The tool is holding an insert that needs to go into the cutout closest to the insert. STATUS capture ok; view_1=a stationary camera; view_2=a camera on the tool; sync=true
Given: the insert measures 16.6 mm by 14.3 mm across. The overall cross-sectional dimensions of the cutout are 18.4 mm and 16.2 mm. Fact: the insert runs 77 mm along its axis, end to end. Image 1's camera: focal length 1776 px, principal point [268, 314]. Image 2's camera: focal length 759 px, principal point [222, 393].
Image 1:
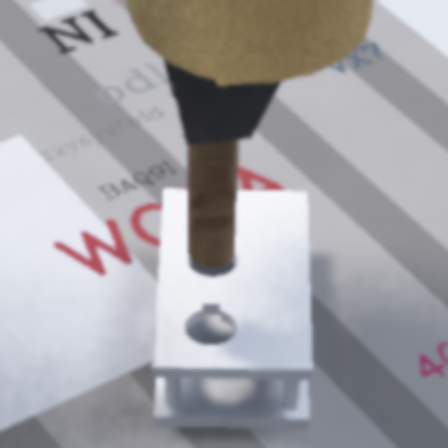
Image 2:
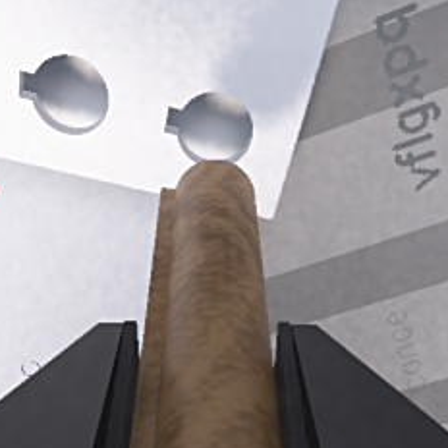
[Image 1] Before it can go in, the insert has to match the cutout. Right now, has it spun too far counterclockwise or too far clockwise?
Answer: counterclockwise

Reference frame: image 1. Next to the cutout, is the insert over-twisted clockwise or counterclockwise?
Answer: counterclockwise

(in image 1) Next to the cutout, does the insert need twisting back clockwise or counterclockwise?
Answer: clockwise

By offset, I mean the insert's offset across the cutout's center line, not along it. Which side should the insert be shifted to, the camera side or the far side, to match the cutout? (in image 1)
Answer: The far side, 1.2 mm.

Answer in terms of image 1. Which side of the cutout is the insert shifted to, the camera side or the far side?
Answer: The camera side, 1.2 mm.

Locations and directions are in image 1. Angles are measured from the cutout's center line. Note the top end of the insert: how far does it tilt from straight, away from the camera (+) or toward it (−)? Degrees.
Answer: -2°

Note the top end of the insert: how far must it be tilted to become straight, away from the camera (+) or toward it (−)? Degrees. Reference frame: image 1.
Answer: 2°

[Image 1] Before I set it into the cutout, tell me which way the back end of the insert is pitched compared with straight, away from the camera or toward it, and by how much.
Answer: Toward the camera by 2°
